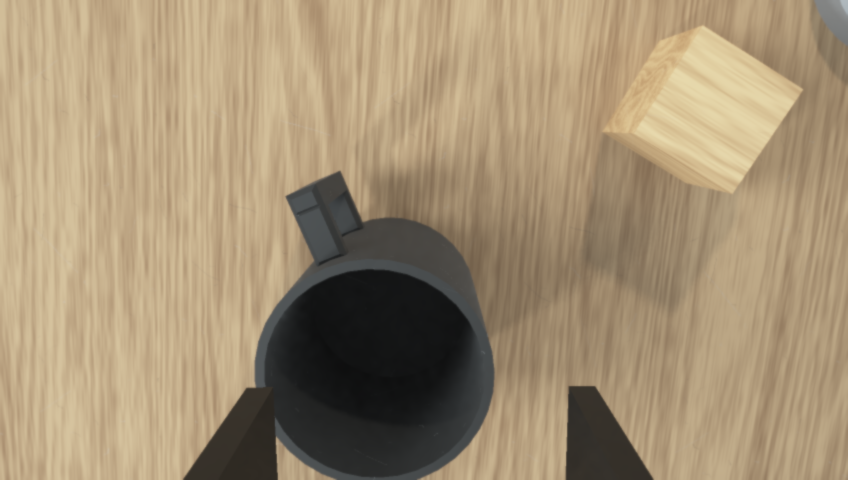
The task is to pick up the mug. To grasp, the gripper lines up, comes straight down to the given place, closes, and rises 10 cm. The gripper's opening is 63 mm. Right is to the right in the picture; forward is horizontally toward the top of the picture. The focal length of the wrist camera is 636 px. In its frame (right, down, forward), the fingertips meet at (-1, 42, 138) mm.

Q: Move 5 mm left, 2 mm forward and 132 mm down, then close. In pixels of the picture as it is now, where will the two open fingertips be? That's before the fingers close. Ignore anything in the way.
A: (338, 280) and (488, 279)

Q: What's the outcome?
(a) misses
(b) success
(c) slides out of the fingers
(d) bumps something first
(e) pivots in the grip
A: d

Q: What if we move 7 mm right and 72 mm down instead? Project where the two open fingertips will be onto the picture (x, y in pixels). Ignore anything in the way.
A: (350, 329) and (541, 328)

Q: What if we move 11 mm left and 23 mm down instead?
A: (256, 391) and (504, 390)

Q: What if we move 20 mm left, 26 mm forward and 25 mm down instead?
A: (214, 290) and (466, 289)

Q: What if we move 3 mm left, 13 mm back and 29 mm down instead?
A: (294, 427) and (531, 426)
